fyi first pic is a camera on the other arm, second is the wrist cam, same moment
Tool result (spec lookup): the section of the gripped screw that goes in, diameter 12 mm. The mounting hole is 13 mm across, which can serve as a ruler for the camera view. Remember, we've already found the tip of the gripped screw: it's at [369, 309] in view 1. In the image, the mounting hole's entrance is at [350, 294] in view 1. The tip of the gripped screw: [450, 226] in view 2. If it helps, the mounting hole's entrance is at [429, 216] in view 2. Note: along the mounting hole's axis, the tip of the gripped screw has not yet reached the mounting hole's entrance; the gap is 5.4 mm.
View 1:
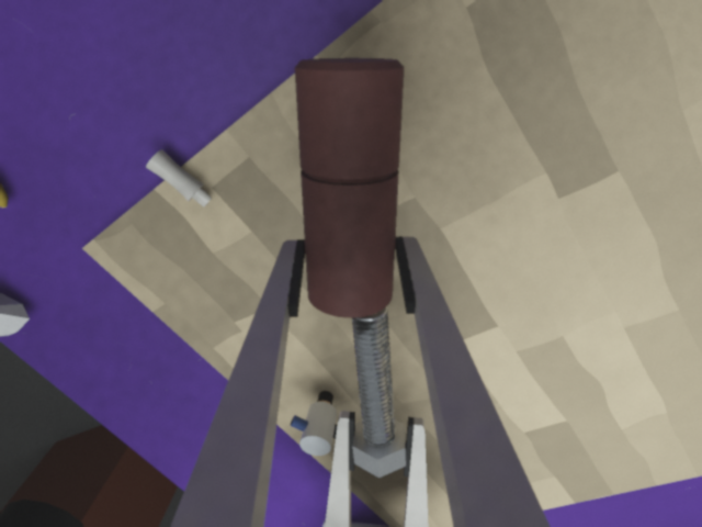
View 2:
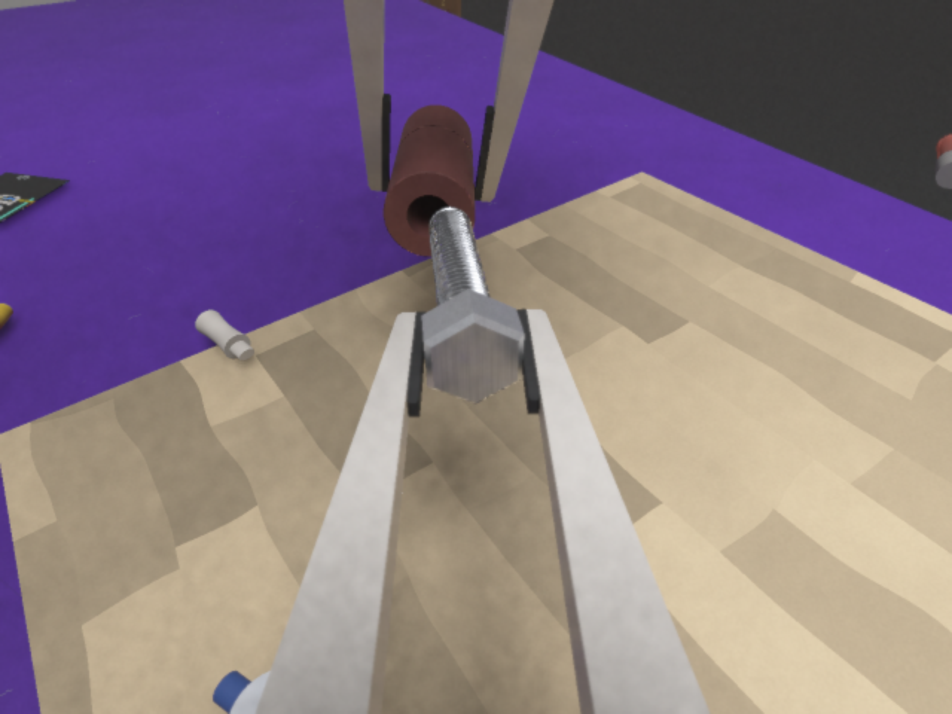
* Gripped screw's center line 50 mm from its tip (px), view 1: [378, 427]
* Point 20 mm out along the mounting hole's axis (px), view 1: [350, 345]
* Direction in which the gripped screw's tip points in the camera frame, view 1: [-0.09, -0.90, -0.42]
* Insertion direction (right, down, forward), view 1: [0.00, -0.88, -0.47]
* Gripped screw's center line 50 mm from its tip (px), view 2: [468, 324]
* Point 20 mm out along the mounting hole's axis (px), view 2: [426, 250]
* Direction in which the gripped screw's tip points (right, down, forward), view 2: [-0.11, -0.59, 0.80]
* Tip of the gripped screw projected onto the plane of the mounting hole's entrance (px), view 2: [450, 218]
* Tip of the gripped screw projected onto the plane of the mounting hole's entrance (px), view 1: [369, 294]
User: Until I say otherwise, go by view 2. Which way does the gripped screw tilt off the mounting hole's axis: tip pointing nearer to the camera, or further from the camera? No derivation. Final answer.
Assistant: Further
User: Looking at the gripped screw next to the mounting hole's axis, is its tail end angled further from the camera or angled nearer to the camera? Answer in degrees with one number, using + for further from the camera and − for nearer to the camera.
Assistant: -2.9
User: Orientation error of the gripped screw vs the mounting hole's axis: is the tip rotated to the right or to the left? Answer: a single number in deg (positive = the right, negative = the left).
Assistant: -5.0
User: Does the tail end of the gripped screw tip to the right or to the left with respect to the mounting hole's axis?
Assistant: Right
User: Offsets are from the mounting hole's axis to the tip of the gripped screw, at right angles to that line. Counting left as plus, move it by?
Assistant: 5.9 mm
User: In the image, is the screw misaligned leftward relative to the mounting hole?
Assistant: No
